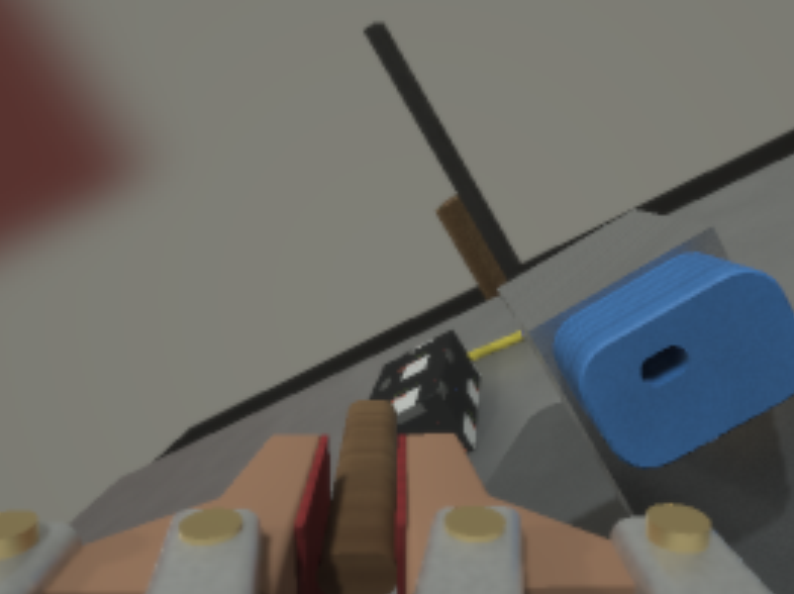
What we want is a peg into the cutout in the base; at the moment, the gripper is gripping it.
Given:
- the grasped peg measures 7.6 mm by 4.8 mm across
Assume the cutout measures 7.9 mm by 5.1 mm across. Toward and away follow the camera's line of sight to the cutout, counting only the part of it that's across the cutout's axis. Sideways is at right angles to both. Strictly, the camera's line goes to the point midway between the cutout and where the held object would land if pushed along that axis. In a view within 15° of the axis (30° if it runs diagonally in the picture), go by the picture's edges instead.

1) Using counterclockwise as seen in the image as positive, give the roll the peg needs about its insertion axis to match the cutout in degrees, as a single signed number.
31
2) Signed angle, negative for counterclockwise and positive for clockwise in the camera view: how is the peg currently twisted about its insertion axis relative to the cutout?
31°
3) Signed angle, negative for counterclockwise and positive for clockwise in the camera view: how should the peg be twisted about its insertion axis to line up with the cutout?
-31°
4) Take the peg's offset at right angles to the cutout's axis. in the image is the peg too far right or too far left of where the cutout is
too far left
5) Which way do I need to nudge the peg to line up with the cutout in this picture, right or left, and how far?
Right, 43.5 mm
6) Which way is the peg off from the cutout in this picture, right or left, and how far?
Left, 43.5 mm
